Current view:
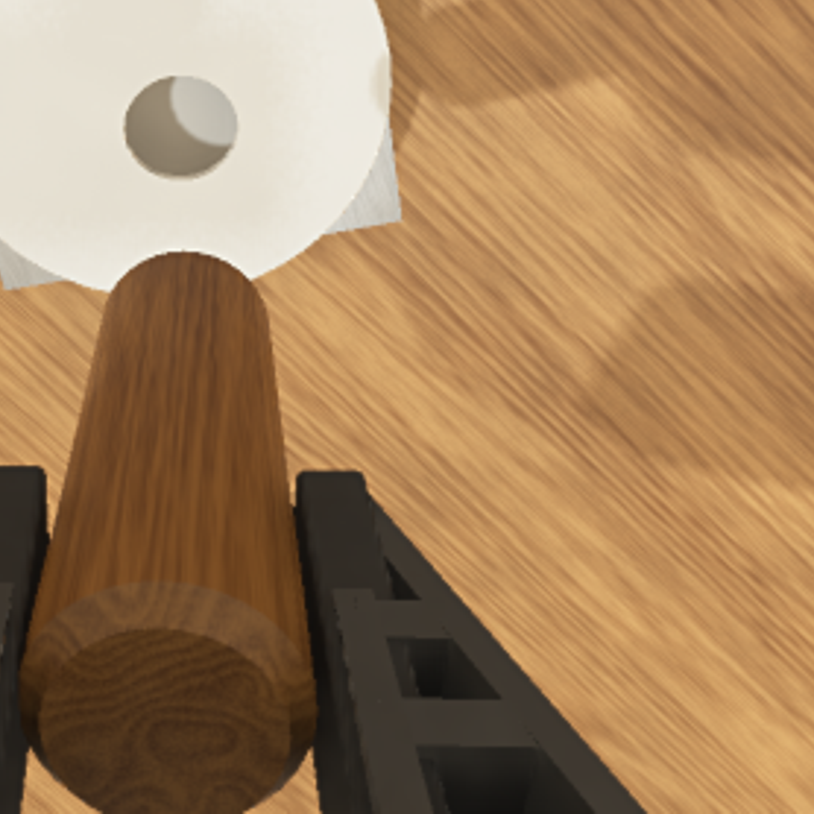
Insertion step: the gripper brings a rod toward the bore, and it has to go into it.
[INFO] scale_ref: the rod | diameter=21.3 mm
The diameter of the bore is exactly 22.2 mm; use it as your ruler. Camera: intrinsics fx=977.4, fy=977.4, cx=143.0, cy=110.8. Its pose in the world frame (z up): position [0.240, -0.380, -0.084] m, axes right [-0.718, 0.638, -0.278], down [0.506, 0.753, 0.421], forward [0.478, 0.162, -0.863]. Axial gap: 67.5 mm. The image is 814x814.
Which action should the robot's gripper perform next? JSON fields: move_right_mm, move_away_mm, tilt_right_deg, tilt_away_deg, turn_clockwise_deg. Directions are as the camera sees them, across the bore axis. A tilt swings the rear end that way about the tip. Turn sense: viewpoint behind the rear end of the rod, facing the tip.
{"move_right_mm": 0.5, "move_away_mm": 2.6, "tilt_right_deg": 2, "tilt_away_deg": 8, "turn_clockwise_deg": 0}

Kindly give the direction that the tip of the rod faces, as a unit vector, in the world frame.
[0.28, 0.01, -0.96]

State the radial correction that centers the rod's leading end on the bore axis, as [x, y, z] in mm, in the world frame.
[1.3, 2.4, 0.0]

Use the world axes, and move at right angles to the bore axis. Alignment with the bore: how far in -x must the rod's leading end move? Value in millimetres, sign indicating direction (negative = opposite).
-1.3

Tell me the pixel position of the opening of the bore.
(180, 129)

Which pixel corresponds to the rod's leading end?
(185, 321)

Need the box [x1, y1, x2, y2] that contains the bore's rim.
[123, 75, 238, 180]

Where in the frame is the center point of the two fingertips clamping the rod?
(169, 522)

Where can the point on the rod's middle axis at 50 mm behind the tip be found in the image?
(170, 612)

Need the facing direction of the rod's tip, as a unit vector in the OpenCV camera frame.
[0.07, -0.25, 0.96]

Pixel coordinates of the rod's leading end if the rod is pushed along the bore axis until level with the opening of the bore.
(177, 116)
